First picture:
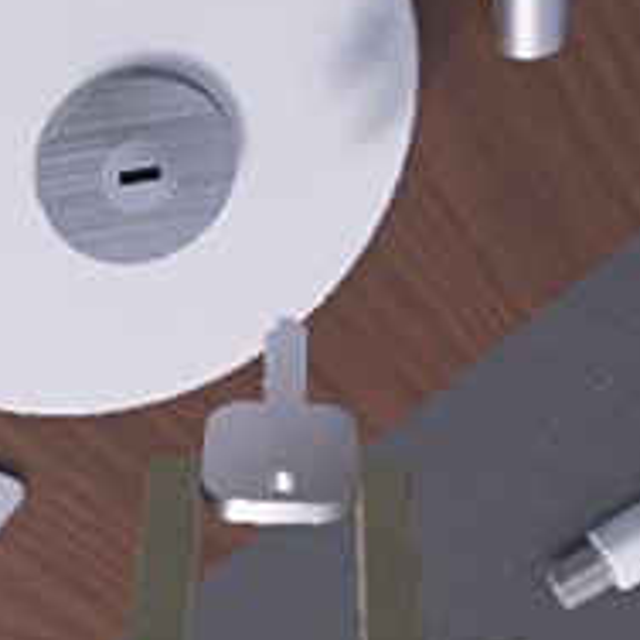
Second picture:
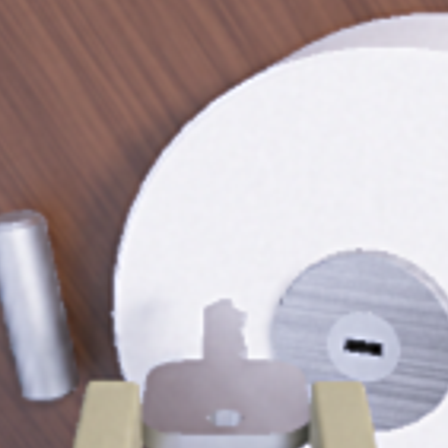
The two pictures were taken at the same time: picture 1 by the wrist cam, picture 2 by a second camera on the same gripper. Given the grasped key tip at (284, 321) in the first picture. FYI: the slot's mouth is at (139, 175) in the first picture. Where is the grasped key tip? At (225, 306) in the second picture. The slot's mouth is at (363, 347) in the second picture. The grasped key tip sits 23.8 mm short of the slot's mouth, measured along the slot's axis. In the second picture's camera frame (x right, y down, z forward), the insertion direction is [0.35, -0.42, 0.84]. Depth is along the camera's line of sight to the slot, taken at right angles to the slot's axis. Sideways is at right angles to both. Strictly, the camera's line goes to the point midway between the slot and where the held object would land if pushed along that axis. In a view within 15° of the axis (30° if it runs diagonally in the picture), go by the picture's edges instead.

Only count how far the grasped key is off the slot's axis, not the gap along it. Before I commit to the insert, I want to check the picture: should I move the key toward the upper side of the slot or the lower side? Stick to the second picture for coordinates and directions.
Move it toward the lower side in the picture.

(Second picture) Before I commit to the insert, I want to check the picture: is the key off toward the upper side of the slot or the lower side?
It's off toward the upper side in the picture.
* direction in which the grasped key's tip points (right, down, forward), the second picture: [0.00, -0.46, 0.89]

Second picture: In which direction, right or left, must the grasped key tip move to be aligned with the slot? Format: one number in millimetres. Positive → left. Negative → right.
-15.1

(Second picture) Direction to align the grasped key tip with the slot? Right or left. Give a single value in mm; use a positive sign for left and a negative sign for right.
-15.1
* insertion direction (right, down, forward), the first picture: [-0.31, -0.65, 0.70]
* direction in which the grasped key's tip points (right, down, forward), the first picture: [0.05, -0.67, 0.74]
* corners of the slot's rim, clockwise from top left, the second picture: (344, 337), (383, 343), (382, 356), (343, 350)

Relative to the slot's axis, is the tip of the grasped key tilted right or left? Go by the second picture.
left
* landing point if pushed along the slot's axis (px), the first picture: (234, 240)
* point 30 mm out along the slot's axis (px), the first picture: (197, 280)
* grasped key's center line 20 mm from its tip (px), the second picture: (225, 365)

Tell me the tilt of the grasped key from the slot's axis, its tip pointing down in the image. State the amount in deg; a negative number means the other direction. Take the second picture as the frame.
-1
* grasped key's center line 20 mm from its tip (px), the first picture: (282, 405)
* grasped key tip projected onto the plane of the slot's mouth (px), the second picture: (277, 254)
